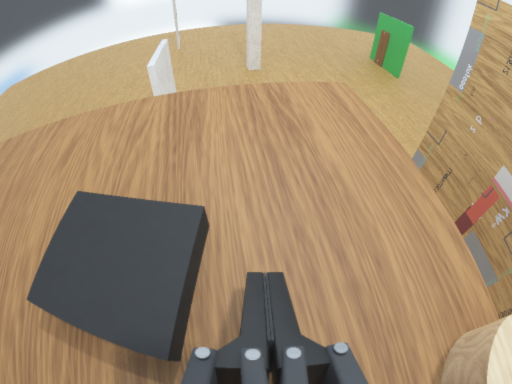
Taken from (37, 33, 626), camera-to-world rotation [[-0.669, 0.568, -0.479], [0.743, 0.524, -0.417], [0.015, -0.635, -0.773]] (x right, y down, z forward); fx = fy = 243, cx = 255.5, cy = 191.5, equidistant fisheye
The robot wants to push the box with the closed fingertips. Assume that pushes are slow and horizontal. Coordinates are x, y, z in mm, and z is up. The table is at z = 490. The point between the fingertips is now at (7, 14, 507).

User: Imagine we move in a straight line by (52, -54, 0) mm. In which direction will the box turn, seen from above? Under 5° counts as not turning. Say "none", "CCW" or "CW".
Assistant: CW

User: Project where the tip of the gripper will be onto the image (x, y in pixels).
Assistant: (124, 284)

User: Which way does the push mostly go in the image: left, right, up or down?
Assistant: left

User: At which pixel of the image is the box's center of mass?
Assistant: (113, 265)

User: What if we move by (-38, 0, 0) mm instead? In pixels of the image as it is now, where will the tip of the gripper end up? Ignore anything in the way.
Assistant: (308, 240)

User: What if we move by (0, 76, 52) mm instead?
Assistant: (454, 371)
